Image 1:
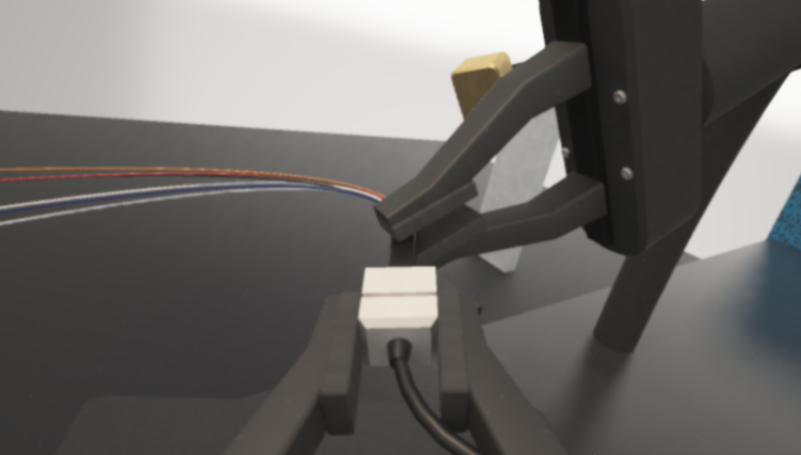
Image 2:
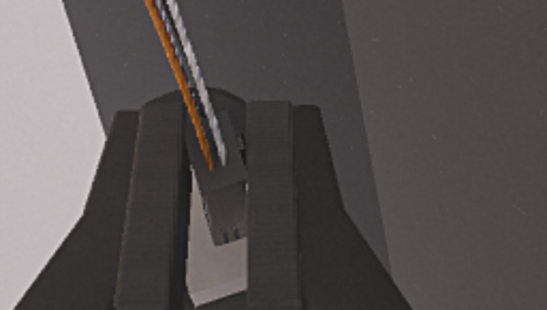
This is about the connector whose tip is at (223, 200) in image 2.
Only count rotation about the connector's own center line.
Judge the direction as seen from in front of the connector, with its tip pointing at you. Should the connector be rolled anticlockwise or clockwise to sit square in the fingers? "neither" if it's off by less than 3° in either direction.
anticlockwise

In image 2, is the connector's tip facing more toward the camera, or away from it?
away

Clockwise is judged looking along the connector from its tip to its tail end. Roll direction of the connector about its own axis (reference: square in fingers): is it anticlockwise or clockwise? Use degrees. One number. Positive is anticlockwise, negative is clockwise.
-16

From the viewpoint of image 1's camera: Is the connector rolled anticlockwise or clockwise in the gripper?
clockwise

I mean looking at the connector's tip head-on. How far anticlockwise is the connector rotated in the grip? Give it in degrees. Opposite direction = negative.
-16
